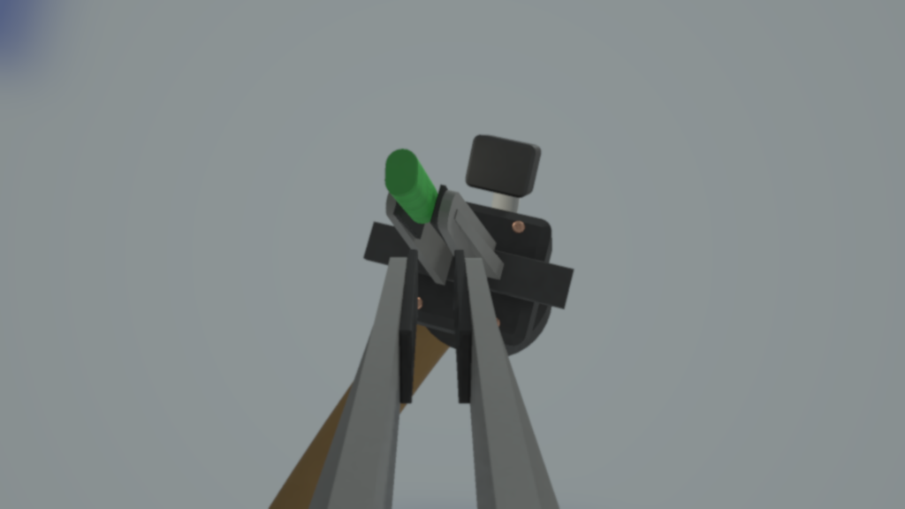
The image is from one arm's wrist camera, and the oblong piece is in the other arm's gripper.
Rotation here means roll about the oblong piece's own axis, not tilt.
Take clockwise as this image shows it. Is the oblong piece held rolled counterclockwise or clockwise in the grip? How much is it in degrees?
14 degrees counterclockwise
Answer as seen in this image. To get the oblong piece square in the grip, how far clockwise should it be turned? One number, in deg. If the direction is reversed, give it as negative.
14
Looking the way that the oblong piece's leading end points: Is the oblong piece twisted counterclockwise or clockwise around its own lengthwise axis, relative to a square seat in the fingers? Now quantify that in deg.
14 degrees clockwise
